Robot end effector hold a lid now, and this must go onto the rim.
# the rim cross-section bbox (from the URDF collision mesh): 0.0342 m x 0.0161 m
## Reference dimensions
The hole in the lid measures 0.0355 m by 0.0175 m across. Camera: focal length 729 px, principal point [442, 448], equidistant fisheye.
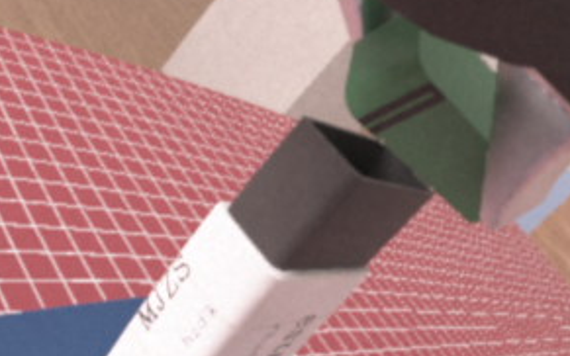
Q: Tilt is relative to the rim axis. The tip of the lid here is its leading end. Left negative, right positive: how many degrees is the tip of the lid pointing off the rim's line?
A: -18°

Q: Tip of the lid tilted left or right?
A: Left

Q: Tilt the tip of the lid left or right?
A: Right

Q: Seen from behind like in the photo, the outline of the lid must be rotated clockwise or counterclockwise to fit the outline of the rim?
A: counterclockwise

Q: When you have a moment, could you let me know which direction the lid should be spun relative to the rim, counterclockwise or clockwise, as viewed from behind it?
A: Counterclockwise

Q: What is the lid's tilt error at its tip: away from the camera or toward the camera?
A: The tip is off by 20° away from the camera.

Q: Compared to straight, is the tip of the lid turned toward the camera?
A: No

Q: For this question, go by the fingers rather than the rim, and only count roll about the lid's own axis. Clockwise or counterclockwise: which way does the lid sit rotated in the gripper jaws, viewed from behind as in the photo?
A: Clockwise

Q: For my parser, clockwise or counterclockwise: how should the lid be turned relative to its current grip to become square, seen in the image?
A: counterclockwise

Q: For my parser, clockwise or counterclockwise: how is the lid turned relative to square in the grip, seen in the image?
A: clockwise

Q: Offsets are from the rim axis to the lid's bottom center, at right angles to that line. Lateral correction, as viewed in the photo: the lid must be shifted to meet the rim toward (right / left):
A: Left

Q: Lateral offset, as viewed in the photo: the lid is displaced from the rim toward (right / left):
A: Right

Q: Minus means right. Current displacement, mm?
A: -2.7 mm
